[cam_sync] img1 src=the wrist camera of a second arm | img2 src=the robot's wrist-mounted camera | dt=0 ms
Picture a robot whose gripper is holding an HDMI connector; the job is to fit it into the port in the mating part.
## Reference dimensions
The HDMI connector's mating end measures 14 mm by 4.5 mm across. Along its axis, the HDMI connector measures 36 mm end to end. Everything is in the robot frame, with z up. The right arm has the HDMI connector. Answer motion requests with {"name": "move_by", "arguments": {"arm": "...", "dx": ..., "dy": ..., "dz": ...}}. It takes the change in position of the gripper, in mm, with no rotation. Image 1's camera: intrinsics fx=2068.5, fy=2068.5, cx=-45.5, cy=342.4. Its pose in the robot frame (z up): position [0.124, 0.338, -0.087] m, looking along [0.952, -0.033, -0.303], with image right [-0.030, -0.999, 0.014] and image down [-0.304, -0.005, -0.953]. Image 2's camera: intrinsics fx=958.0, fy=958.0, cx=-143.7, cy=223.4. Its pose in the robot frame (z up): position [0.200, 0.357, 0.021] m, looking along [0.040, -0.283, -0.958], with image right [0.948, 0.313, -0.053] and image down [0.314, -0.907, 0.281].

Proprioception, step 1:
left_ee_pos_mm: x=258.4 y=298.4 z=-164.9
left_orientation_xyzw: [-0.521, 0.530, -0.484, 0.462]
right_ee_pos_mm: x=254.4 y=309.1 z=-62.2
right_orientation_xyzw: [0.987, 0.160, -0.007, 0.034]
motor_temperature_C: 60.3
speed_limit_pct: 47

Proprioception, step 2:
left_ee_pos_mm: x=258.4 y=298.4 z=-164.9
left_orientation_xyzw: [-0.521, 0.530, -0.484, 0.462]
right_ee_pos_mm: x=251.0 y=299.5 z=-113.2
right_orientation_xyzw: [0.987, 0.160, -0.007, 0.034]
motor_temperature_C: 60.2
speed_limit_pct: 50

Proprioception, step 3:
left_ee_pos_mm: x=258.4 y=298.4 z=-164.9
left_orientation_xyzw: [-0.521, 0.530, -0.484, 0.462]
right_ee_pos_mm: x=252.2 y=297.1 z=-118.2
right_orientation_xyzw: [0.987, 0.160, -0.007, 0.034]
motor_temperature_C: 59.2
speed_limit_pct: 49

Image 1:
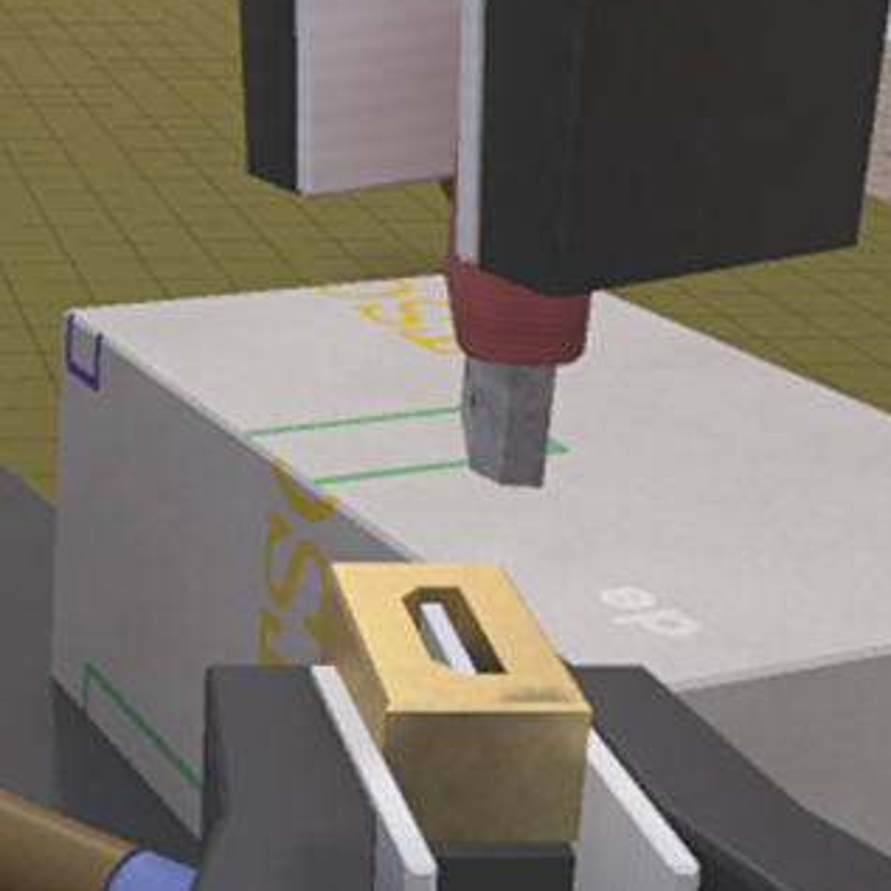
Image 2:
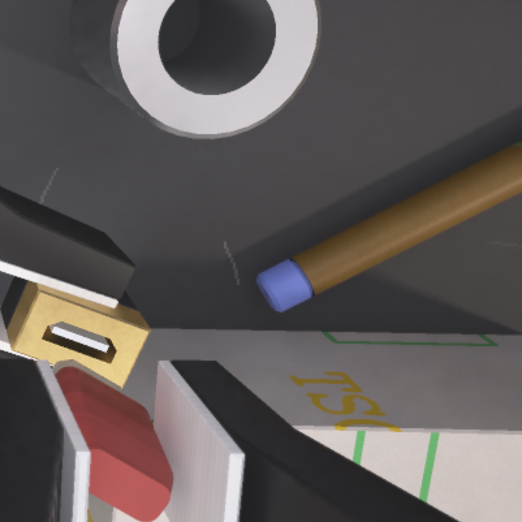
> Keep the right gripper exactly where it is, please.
{"name": "move_by", "arguments": {"arm": "right", "dx": 0.0, "dy": 0.0, "dz": 0.0}}
